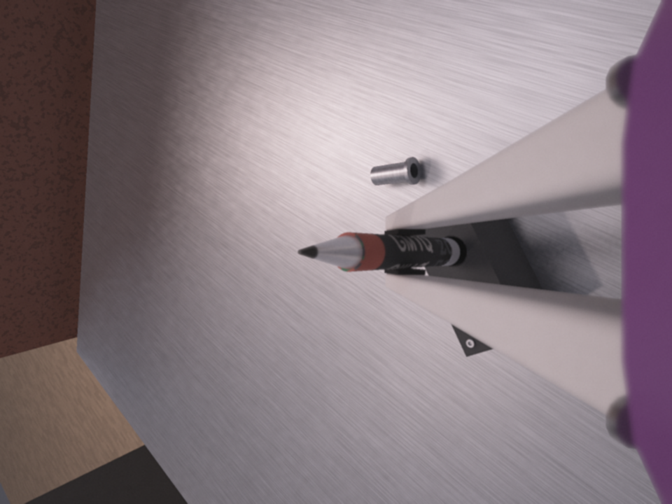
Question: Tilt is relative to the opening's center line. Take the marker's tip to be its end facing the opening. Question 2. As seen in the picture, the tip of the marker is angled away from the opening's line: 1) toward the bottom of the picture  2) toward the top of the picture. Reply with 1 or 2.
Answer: 1
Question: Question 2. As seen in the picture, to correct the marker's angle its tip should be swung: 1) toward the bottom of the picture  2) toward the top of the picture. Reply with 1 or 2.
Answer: 2
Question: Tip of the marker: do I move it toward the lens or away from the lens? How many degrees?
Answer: Toward the lens, 7°
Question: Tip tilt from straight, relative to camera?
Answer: 7° away from the camera.
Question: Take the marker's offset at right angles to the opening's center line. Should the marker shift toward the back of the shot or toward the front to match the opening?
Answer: Toward the front
